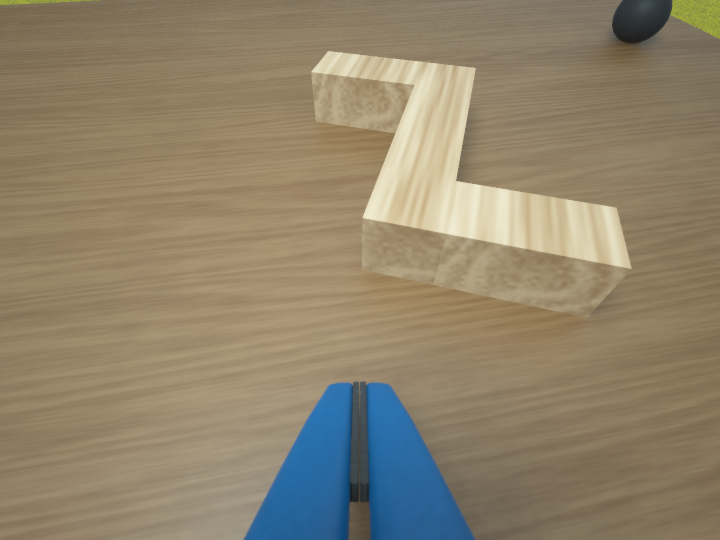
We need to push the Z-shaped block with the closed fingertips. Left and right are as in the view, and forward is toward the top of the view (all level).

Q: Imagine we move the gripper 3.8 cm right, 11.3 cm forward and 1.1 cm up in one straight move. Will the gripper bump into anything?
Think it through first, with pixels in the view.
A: Path of the gripper's tip: (359, 388) to (446, 125)
Height above the table: 2.1 cm to 3.2 cm
After 5.5 cm, a finger hits the Z-shaped block at (426, 232).
Answer: Yes.
